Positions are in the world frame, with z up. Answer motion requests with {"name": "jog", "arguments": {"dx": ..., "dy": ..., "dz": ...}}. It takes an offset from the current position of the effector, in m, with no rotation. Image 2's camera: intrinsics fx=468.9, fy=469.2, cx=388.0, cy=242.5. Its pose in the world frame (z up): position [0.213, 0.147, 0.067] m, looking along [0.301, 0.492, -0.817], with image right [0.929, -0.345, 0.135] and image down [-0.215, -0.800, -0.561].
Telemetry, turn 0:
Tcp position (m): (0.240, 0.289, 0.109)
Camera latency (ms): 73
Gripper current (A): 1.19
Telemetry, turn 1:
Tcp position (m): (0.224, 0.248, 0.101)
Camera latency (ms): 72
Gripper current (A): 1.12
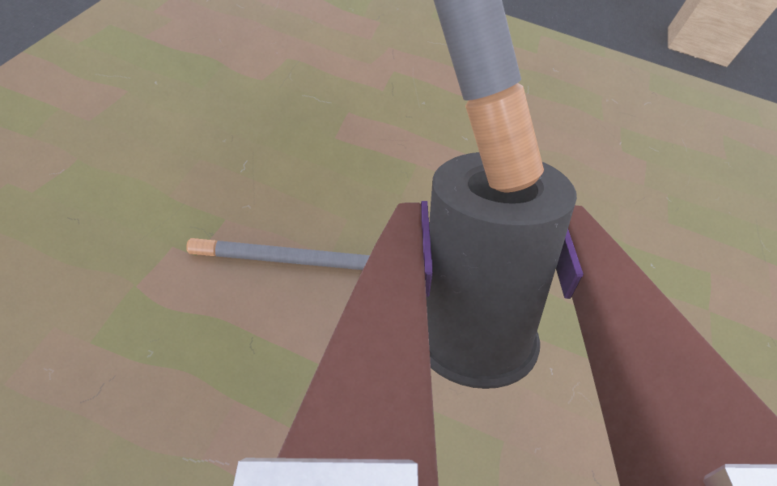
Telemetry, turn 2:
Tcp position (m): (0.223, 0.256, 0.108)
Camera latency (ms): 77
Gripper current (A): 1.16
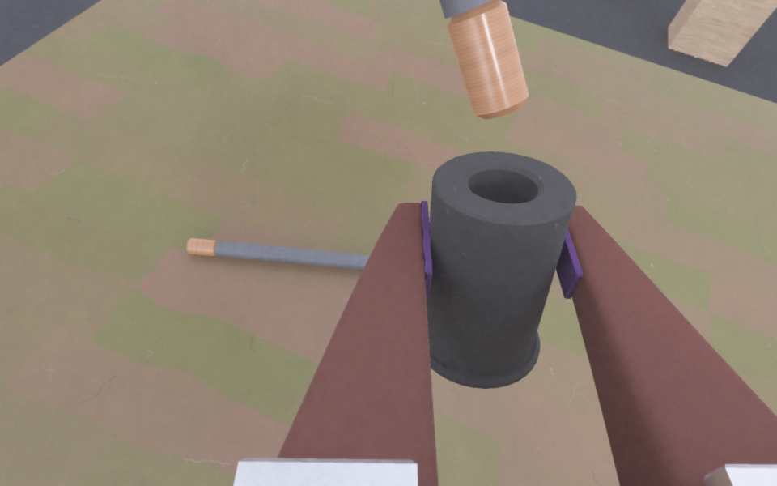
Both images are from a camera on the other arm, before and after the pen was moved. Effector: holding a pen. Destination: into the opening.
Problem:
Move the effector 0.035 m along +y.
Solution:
{"name": "jog", "arguments": {"dx": 0.000, "dy": 0.035, "dz": 0.000}}

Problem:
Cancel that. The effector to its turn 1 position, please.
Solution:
{"name": "jog", "arguments": {"dx": 0.001, "dy": -0.008, "dz": -0.007}}
